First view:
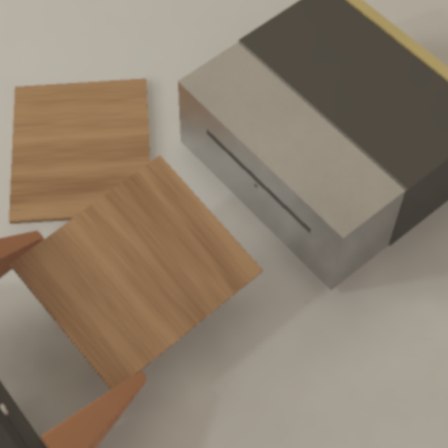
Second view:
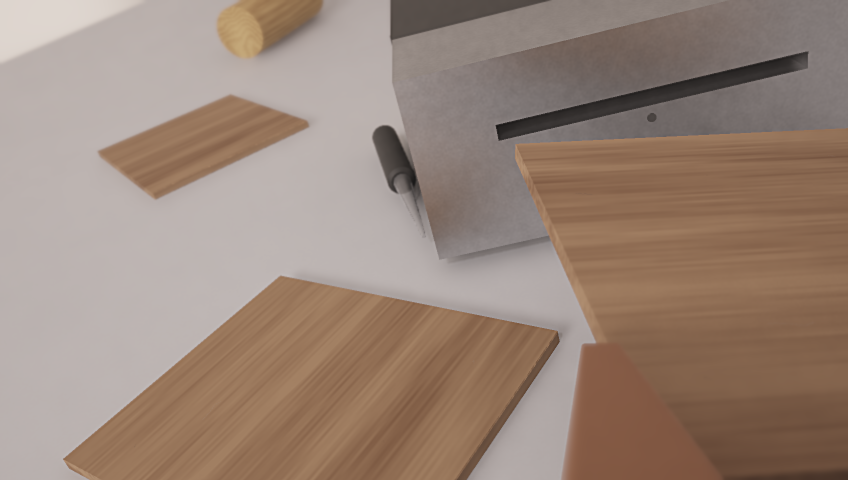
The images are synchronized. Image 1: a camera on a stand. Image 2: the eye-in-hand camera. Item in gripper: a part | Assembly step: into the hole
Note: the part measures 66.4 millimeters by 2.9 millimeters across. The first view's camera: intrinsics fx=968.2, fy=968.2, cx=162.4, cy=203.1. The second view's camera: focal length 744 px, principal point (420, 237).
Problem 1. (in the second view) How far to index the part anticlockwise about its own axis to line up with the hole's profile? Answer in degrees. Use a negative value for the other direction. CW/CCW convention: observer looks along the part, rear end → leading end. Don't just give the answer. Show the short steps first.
Across its leading end, its midline runs from (690, 149) to (692, 135)
Matched to the hole, that would run from (692, 149) to (691, 135)
So it's rolled about 12° clockwise
=> 12

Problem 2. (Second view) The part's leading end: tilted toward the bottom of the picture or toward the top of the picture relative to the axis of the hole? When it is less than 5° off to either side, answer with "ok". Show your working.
Leading end at (691, 142)
30 mm back along its center line: (767, 218)
If it were straight, that would be at (761, 217)
The difference has a component of 0.3 px toward the bottom of the picture
At about 6.03 px/mm, that's 0.3 / 6.03 = 0.0 mm
Its rear end leans asin(0.0 / 30) = 0° that way
=> ok

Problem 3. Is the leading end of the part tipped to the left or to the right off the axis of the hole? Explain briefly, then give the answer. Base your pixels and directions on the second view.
Leading end at (691, 142)
30 mm back along its center line: (767, 218)
If it were straight, that would be at (761, 217)
The difference has a component of 6.7 px to the right
At about 6.52 px/mm, that's 6.7 / 6.52 = 1.0 mm
Its rear end leans asin(1.0 / 30) = 2° that way, so its leading end points to the left
=> left

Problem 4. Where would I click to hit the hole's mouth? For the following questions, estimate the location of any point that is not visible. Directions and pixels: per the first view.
(256, 179)

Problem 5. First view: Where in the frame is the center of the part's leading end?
(210, 212)

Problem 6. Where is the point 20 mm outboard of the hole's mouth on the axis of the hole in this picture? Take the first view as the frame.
(220, 204)

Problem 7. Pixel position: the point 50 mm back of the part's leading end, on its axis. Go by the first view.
(118, 283)

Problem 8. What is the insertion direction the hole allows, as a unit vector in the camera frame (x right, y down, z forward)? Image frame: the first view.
[0.78, -0.54, 0.30]

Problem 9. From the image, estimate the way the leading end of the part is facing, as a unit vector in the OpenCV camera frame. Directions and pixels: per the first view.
[0.76, -0.57, 0.31]

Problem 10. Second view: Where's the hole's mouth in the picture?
(649, 97)

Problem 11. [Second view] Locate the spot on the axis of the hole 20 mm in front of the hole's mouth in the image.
(680, 131)

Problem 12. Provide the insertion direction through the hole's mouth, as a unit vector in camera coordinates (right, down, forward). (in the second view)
[-0.03, -0.49, 0.87]

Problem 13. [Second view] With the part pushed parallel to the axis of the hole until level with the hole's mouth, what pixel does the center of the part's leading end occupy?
(650, 96)

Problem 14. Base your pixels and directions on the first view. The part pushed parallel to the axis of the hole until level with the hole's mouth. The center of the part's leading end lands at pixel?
(256, 179)
